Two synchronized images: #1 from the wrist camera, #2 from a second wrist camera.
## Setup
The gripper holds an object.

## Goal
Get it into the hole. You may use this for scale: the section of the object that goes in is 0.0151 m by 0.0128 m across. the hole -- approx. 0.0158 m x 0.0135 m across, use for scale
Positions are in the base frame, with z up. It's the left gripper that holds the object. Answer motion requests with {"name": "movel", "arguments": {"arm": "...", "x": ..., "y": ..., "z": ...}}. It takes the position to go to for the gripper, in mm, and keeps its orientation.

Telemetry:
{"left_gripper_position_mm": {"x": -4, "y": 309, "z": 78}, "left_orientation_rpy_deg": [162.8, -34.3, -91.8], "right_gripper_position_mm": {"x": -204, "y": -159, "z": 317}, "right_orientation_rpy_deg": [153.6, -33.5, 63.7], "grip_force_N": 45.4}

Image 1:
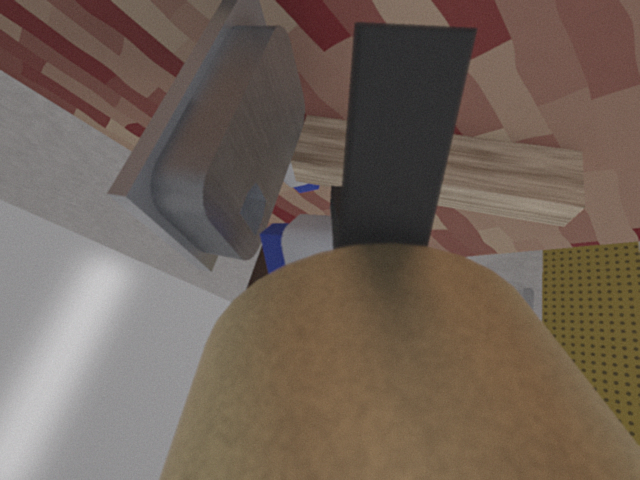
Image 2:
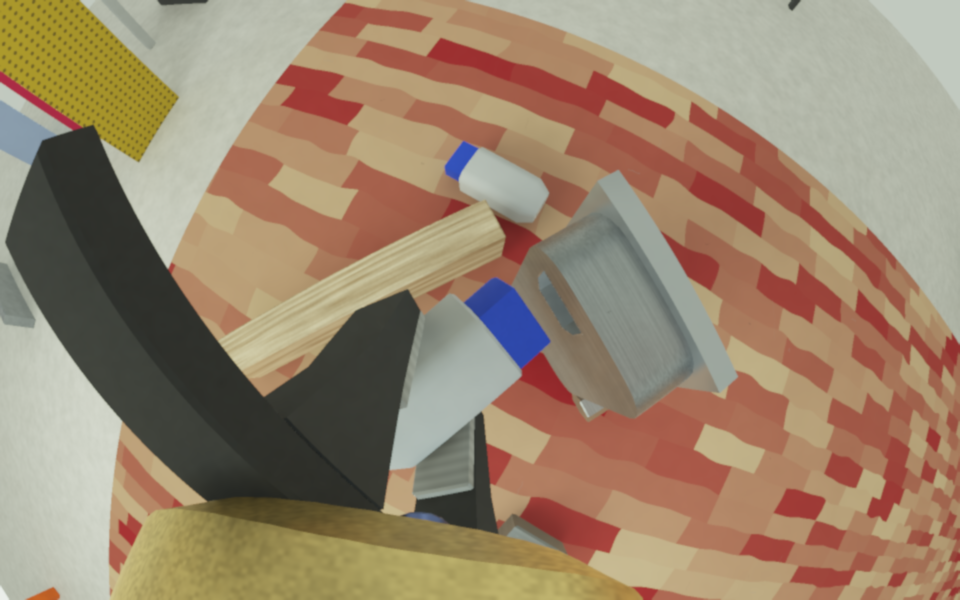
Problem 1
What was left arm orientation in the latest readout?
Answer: [162.8, -34.3, -91.8]
